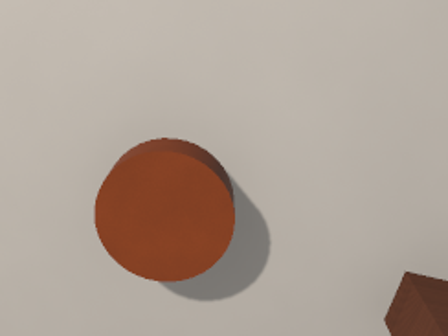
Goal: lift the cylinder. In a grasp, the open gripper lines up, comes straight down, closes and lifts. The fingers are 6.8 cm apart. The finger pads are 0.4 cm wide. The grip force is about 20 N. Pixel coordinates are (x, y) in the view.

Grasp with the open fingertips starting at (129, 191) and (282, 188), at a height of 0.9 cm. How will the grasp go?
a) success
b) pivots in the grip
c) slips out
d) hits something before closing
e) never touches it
d
